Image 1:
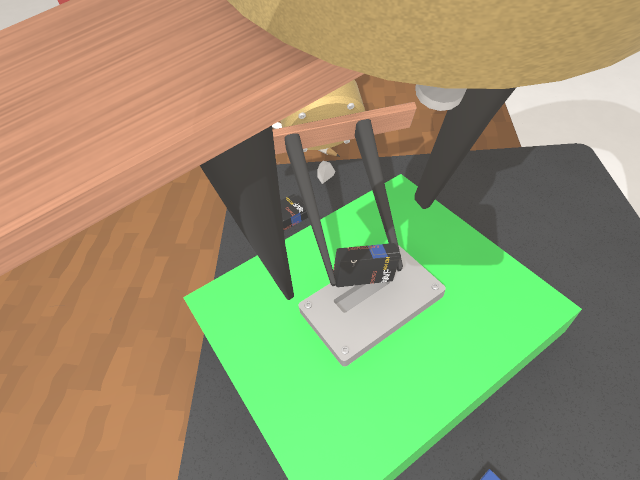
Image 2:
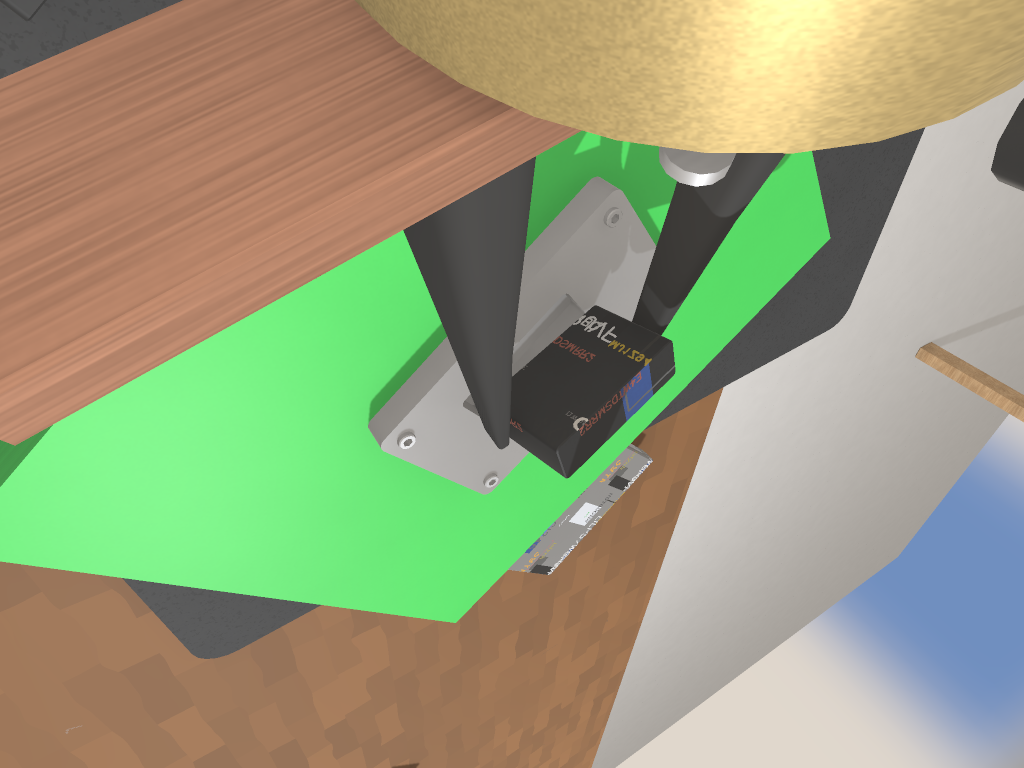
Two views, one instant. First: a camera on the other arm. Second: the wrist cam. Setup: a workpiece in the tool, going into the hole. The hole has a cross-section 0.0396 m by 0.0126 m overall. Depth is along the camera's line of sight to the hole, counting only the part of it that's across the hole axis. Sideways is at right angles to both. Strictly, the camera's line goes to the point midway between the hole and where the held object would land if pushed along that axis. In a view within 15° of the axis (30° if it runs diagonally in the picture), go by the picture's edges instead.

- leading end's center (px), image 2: (547, 365)
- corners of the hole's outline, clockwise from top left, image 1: (332, 300), (378, 270), (391, 282), (344, 313)
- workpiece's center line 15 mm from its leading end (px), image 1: (366, 261)

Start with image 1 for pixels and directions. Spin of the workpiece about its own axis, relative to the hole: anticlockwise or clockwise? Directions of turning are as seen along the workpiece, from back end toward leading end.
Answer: clockwise
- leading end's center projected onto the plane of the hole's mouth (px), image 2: (526, 345)
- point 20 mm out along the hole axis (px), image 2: (569, 404)
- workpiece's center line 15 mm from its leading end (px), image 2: (591, 391)
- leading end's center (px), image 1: (362, 277)

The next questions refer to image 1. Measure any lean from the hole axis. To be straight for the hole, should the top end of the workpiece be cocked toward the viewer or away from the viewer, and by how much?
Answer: Toward the viewer, 7°

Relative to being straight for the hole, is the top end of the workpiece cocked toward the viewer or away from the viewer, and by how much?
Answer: Away from the viewer, 7°
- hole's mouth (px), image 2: (524, 358)
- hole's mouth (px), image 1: (362, 291)

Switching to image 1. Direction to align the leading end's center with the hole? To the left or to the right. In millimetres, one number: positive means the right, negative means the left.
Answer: 0
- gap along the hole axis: 10 mm
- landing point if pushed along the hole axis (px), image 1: (362, 285)
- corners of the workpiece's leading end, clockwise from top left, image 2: (484, 399), (596, 302), (603, 336), (497, 430)

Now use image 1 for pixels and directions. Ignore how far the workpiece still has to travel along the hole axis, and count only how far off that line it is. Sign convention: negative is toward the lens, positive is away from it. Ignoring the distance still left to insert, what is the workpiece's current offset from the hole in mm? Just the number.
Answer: 4
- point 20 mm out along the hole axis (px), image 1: (362, 273)

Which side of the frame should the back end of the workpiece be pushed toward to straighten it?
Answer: Left
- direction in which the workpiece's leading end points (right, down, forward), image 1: [-0.08, 0.72, 0.69]

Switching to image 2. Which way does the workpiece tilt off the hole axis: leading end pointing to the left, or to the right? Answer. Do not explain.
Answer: left

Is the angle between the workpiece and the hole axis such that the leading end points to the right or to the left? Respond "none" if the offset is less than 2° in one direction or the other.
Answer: left
